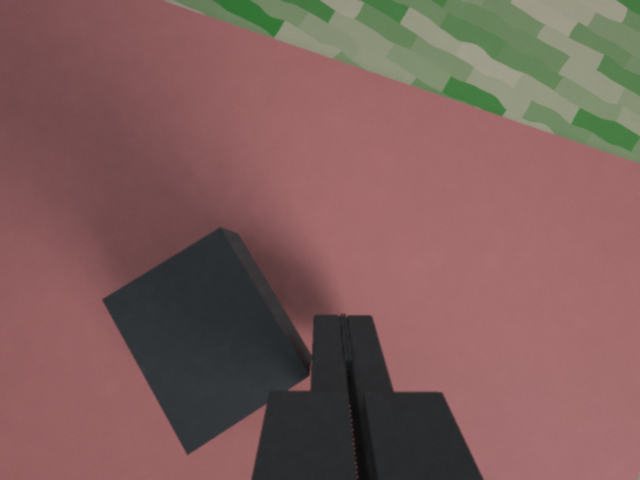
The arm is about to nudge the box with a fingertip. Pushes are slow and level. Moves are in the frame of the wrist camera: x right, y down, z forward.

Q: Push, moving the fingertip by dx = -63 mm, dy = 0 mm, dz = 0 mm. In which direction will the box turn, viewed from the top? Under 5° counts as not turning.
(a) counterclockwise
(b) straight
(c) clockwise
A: c

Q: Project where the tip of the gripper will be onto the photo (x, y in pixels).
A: [202, 334]
